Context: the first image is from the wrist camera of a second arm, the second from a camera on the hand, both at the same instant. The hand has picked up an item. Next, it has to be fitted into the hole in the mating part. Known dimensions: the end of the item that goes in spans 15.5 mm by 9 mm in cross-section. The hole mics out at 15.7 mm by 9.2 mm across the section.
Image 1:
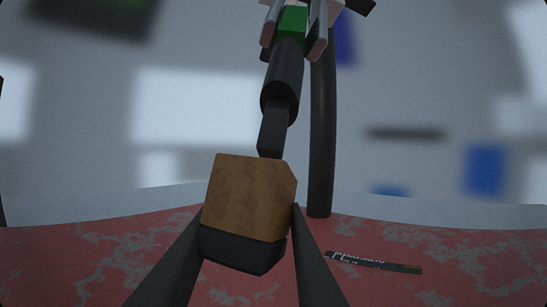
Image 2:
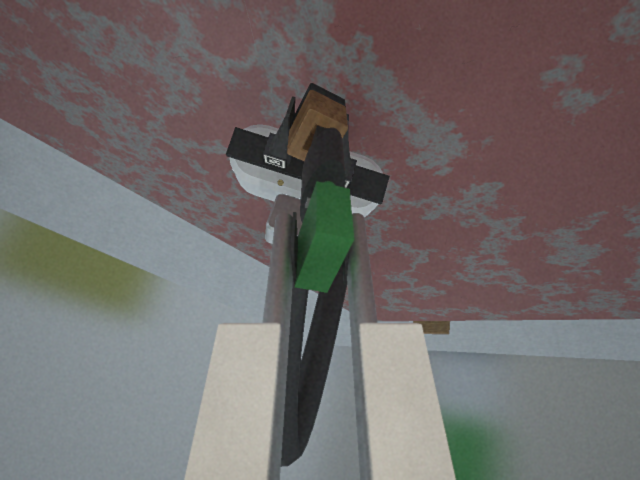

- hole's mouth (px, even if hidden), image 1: [262, 168]
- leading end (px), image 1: [269, 156]
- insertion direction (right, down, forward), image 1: [-0.18, 0.94, -0.29]
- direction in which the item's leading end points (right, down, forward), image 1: [-0.18, 0.94, -0.29]
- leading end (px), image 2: [321, 140]
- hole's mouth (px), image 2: [316, 141]
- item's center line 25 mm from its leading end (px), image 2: [321, 169]
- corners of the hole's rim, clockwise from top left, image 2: [315, 124], [331, 132], [317, 156], [302, 149]
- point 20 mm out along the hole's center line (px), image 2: [316, 163]
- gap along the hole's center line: 6 mm
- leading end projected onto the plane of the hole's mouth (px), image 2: [321, 134]
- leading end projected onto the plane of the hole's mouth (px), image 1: [266, 172]
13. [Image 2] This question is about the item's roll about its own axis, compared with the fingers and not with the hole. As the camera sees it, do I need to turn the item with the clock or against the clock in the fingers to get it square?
against
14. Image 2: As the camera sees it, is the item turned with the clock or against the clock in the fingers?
with
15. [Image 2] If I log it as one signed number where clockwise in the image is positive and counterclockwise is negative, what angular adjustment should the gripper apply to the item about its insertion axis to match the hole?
11°
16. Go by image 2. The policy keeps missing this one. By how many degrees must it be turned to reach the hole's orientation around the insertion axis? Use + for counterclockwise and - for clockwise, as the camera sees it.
-11°
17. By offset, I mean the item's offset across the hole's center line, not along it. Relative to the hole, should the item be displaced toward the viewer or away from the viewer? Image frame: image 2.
Away from the viewer
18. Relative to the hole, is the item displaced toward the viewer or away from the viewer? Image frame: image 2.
Toward the viewer
